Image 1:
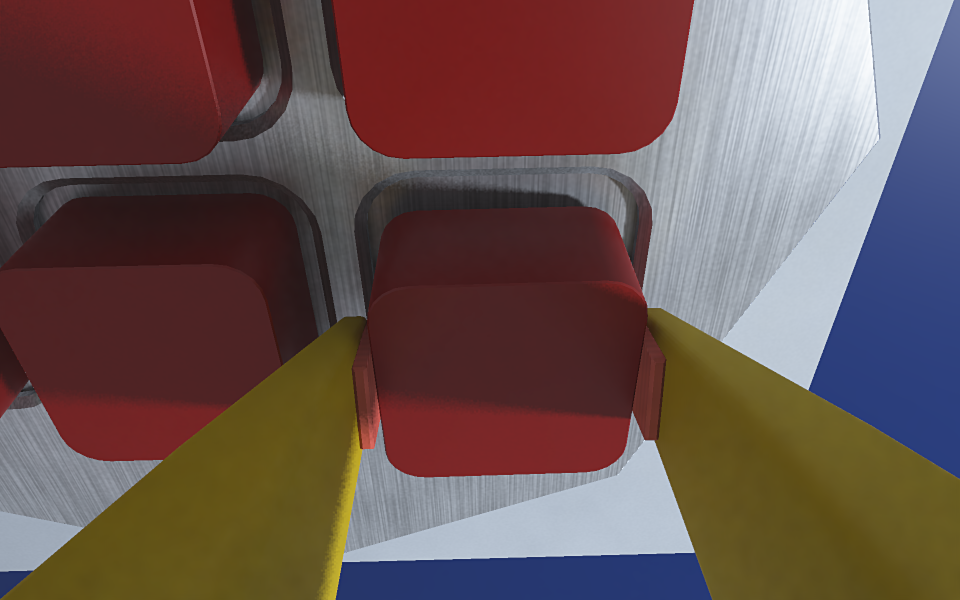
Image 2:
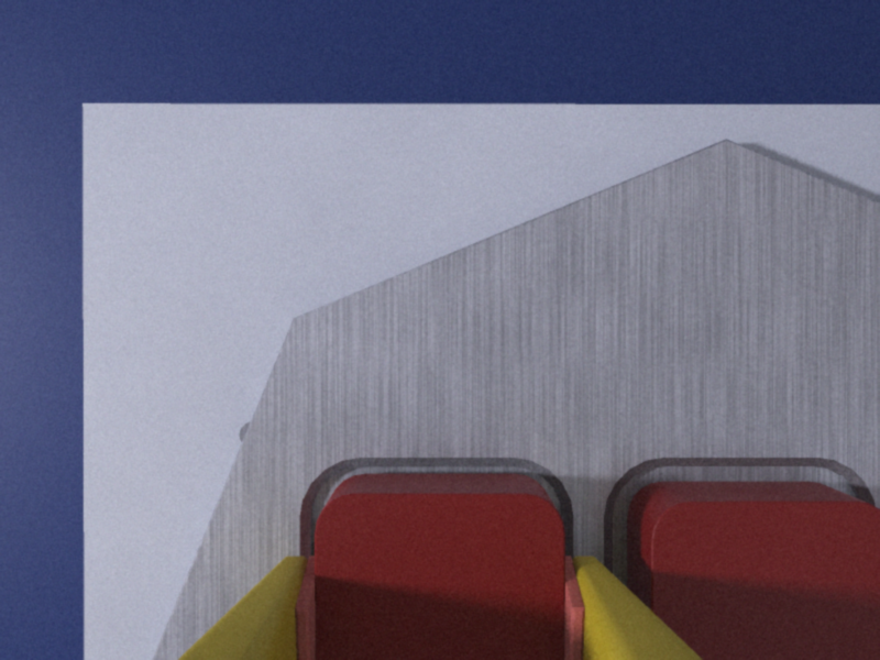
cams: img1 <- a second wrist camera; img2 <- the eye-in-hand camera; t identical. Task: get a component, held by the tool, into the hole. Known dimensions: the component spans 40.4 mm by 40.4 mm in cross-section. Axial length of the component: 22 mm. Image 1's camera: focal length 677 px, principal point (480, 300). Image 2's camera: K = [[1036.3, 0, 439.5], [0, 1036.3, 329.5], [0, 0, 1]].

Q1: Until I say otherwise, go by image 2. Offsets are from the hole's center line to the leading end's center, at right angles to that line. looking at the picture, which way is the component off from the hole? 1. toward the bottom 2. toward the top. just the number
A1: 2
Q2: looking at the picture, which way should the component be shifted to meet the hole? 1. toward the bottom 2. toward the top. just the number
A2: 1
